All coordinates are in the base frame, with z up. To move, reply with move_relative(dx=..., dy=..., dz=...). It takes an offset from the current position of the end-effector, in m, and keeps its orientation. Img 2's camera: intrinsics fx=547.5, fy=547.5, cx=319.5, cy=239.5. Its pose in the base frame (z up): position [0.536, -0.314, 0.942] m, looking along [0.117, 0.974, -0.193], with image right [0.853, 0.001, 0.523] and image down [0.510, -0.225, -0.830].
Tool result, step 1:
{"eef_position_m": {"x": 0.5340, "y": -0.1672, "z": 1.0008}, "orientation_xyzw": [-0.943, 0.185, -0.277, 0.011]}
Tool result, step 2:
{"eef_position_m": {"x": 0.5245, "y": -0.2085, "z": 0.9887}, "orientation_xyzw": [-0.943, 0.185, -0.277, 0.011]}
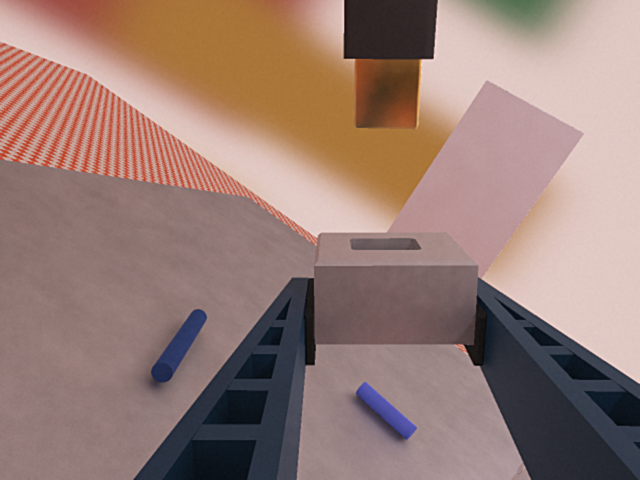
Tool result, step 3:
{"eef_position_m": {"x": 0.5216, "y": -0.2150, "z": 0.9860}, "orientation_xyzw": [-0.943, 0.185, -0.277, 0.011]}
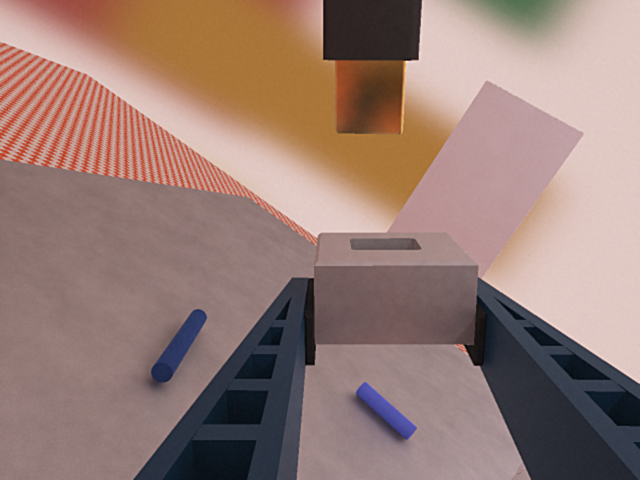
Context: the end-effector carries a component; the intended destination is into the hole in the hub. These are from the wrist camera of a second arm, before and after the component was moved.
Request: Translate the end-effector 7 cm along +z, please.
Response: move_relative(dx=0.0000, dy=0.0000, dz=0.0700)
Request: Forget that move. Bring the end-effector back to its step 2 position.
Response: move_relative(dx=0.0029, dy=0.0065, dz=0.0027)
